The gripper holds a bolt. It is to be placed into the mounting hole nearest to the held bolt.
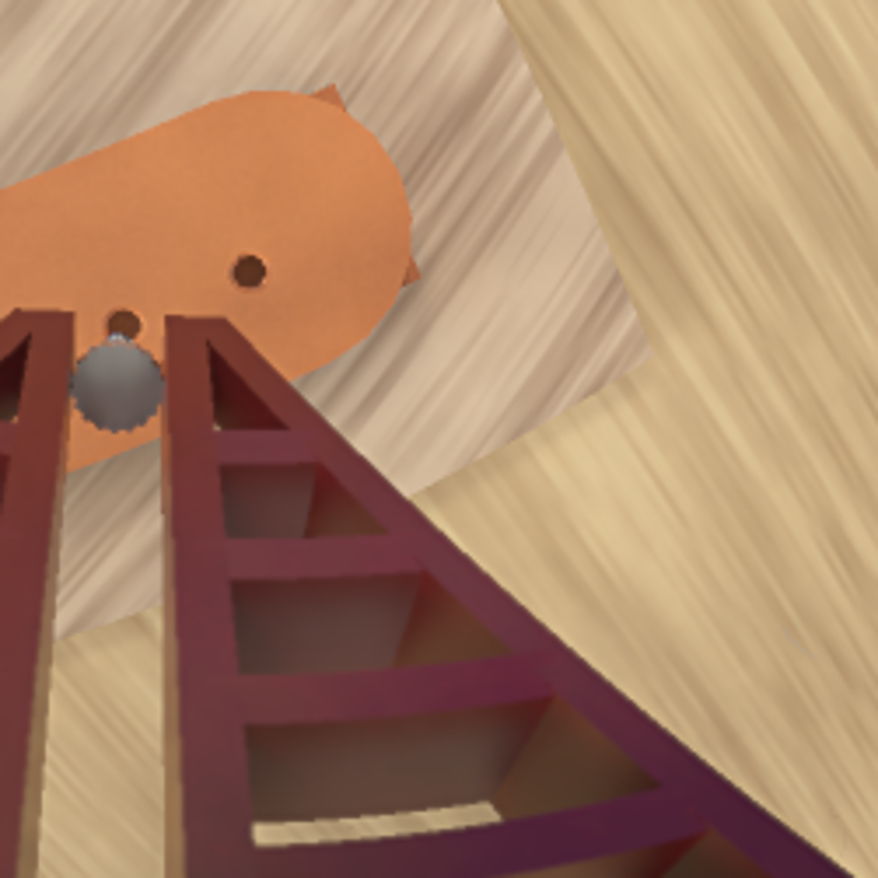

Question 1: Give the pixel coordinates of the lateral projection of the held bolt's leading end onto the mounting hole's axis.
(124, 337)

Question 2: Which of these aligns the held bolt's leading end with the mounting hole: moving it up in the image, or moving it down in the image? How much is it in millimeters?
up, 1.0 mm

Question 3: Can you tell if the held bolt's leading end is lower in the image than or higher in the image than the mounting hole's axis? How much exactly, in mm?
lower, 1.0 mm

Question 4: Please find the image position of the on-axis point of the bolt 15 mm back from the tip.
(117, 379)

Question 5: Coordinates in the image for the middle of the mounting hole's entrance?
(124, 327)

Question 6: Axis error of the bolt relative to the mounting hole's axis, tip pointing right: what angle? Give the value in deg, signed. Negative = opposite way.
0.0

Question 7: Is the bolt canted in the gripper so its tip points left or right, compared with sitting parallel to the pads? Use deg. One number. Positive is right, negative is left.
0.0

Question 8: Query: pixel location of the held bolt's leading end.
(119, 347)

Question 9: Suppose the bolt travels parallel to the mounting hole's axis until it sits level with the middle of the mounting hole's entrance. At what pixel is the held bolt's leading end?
(119, 336)
